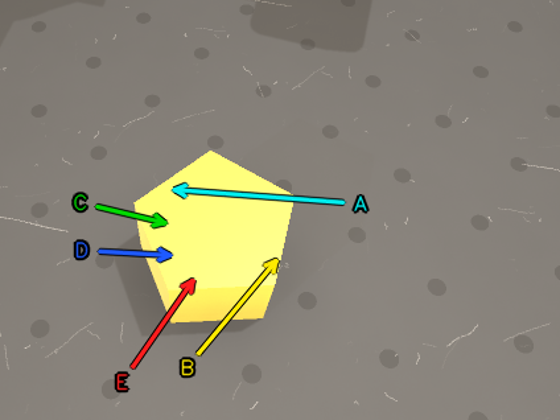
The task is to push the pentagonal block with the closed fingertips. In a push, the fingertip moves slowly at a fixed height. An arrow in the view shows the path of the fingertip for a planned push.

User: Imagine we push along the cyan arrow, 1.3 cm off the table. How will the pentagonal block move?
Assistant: It slides, and turns counterclockwise by about 25° (seen from above).
